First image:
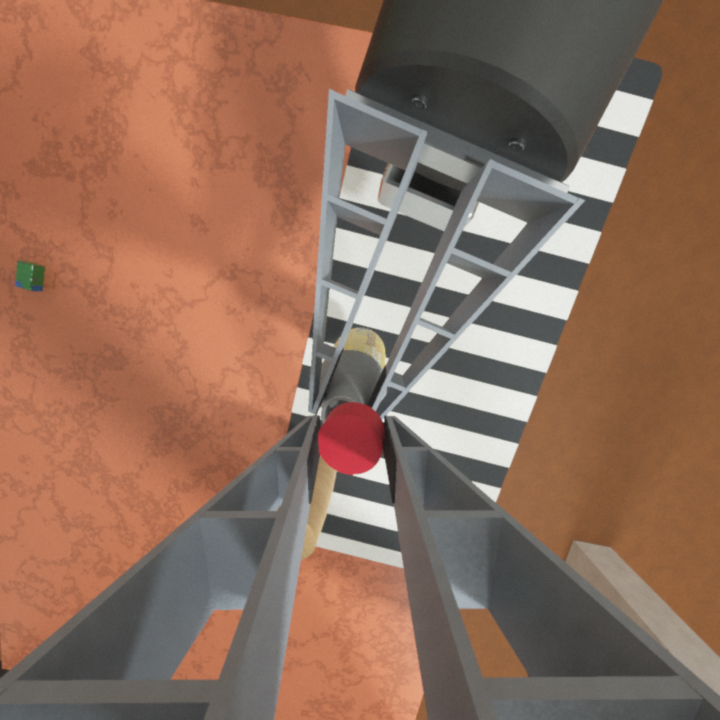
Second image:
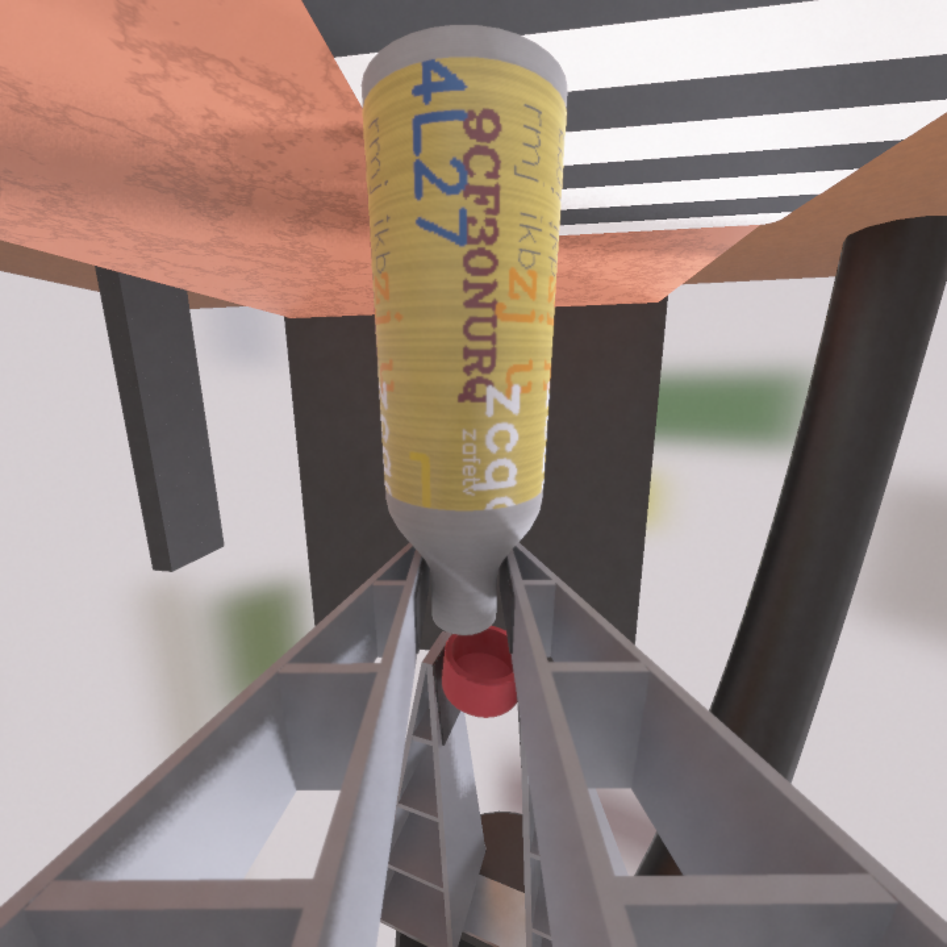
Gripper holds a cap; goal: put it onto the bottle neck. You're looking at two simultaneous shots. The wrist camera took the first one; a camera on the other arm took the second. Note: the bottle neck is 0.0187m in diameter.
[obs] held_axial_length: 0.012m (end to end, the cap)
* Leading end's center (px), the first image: [355, 430]
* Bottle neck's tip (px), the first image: [341, 416]
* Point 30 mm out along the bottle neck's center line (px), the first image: [331, 454]
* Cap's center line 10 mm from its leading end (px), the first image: [350, 442]
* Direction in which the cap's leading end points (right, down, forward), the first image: [0.18, -0.26, 0.95]
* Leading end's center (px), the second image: [485, 651]
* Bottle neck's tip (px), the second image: [464, 614]
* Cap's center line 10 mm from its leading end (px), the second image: [482, 677]
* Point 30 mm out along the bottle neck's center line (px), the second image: [464, 695]
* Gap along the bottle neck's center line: 11.3 mm
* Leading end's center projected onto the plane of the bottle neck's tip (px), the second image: [486, 619]
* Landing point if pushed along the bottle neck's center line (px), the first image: [357, 417]

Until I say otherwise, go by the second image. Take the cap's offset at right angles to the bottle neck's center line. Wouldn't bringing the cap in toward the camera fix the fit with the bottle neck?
No

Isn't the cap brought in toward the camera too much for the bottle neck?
Yes

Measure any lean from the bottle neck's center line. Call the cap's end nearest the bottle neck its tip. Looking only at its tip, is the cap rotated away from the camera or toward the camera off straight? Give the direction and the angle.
Toward the camera, 2°

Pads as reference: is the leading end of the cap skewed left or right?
Right

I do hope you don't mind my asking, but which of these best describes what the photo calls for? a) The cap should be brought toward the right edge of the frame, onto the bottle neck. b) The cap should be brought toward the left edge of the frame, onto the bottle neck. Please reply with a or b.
b

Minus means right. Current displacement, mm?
-6.5 mm

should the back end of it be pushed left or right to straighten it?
right

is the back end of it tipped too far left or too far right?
left
